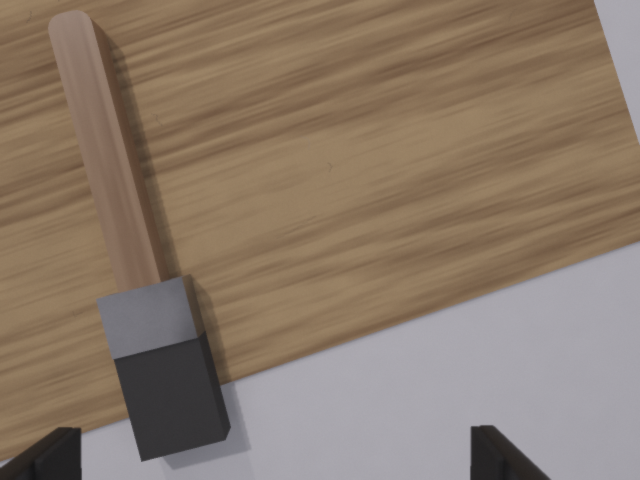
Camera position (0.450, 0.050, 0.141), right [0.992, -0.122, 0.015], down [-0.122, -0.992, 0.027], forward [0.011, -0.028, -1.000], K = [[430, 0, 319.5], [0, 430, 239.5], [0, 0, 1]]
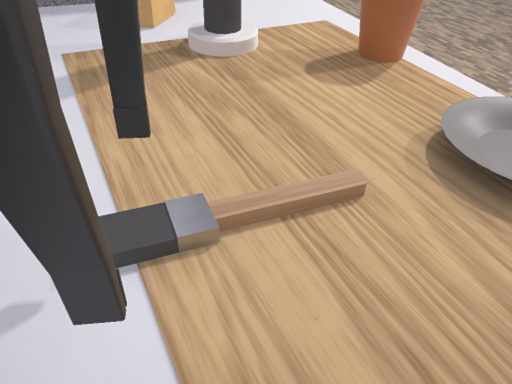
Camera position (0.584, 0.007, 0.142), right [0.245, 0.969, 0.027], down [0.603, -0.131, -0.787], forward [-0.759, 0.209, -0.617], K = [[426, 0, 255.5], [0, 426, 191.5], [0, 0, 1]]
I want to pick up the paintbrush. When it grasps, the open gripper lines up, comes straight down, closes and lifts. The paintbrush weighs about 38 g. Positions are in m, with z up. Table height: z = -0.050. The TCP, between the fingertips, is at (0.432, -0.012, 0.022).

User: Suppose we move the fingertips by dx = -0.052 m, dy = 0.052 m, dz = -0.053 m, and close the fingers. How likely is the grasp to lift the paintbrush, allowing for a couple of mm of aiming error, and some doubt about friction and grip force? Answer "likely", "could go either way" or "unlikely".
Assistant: unlikely
